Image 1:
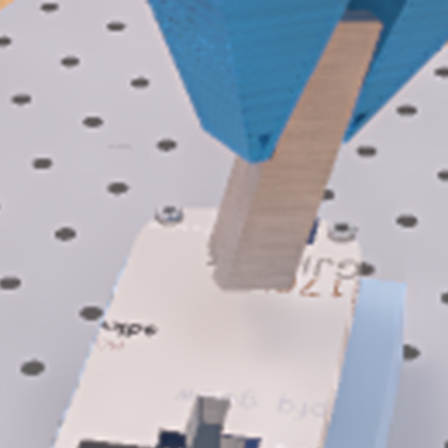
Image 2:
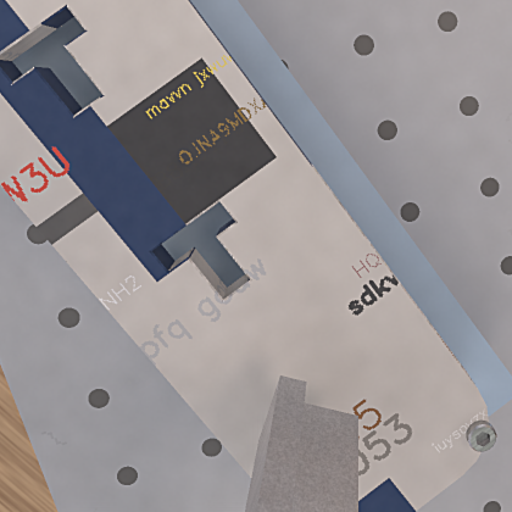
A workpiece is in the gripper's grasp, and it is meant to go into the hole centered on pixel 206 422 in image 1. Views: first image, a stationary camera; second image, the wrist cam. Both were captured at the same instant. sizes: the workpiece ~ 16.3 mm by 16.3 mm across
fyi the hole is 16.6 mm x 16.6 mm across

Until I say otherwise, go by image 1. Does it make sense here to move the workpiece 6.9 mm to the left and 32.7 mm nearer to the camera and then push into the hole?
No. Tilt the workpiece's rear end 16 degrees to the left and 6 degrees nearer to the camera, pivoting on its leading end. Turn it 38 degrees clockwise, as seen from its rear end. Then make that move, and guide it straight in.
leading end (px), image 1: [238, 267]
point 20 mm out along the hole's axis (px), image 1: [204, 341]
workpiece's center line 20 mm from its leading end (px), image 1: [266, 183]
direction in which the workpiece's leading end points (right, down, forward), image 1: [-0.27, 0.84, 0.47]
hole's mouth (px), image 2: [211, 258]
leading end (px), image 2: [311, 418]
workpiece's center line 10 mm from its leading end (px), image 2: [307, 465]
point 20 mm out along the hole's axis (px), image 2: [195, 294]
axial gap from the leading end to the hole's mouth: 13.2 mm
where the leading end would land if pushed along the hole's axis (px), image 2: [308, 382]
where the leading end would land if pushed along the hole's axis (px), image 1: [239, 319]
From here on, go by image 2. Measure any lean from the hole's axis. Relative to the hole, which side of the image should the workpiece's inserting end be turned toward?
Left
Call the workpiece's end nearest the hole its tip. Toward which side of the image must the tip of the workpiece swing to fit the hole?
Left
